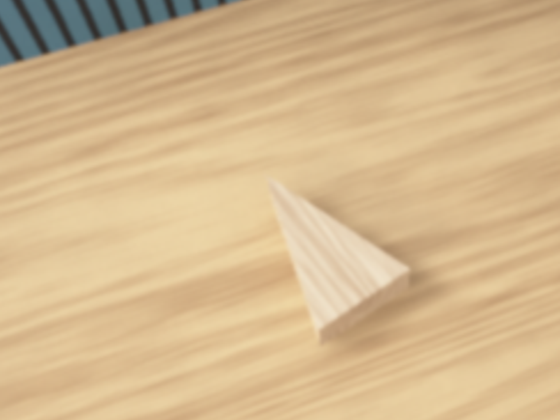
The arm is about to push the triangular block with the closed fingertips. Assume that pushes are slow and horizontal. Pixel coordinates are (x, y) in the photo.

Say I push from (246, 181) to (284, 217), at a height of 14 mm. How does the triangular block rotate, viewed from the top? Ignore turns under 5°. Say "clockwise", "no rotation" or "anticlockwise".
clockwise
